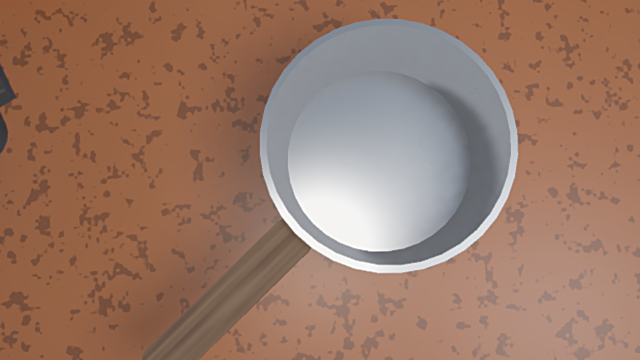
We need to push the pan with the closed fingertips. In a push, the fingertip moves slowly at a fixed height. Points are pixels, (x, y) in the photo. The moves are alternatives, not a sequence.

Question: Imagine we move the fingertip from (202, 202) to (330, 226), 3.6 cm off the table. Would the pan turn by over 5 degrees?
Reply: Yes

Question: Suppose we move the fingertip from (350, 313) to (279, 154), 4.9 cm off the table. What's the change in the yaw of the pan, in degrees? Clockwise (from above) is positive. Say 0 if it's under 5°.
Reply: 38
